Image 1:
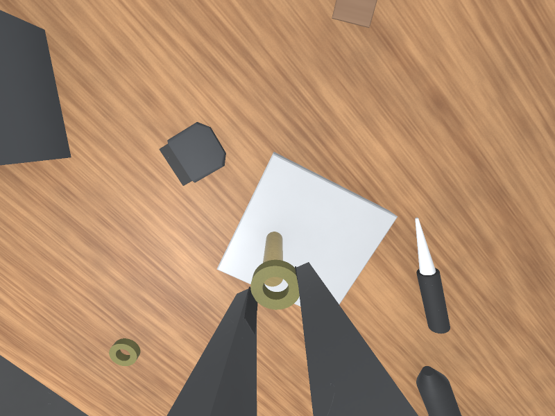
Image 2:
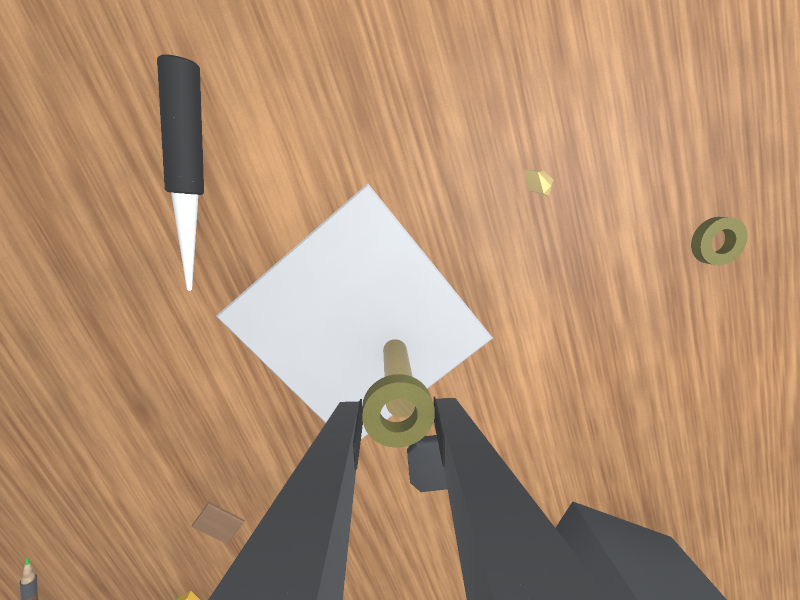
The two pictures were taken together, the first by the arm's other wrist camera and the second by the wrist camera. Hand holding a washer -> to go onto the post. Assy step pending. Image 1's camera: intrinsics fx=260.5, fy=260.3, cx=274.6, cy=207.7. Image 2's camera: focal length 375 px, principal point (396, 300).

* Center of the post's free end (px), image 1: (272, 276)
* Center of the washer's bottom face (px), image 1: (276, 281)
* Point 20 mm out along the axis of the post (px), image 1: (270, 298)
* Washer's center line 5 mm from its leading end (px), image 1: (275, 286)
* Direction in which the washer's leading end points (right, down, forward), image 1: [0.06, -0.29, 0.95]
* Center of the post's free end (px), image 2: (401, 403)
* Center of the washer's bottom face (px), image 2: (397, 405)
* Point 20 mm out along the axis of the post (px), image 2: (405, 433)
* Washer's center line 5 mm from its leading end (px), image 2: (398, 412)
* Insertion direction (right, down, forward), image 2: [-0.05, -0.25, 0.97]
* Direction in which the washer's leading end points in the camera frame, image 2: [-0.10, -0.25, 0.96]
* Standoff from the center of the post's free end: 4.0 mm
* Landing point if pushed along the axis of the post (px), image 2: (396, 400)
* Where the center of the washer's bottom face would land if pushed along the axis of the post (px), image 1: (276, 277)
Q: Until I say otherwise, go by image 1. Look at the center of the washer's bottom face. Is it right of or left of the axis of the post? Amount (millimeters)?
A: Right, 2.4 mm
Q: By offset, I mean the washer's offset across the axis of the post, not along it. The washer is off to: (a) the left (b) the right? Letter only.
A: b
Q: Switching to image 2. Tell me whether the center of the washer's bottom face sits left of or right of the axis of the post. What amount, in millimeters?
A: Left, 2.0 mm
